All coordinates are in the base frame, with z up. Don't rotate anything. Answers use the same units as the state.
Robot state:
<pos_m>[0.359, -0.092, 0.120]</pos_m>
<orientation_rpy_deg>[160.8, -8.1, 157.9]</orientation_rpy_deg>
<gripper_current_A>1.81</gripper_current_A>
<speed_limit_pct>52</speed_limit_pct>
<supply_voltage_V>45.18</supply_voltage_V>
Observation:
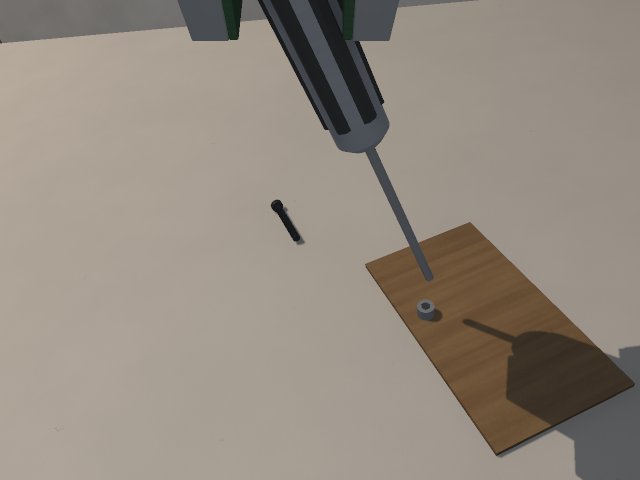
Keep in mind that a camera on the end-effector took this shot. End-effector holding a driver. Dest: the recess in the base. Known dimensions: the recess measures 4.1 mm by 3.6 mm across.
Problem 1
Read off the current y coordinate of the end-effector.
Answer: -0.092 m
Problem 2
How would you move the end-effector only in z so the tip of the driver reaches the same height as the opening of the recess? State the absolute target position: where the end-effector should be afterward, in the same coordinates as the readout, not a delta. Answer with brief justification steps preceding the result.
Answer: Now at [0.359, -0.092, 0.120]
Move by [0.000, 0.000, -0.017]
x: 0.359 + 0.000 = 0.359
y: -0.092 + 0.000 = -0.092
z: 0.120 - 0.017 = 0.103
So: [0.359, -0.092, 0.103]
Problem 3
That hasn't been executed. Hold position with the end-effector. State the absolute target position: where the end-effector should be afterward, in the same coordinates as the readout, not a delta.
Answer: [0.359, -0.092, 0.120]
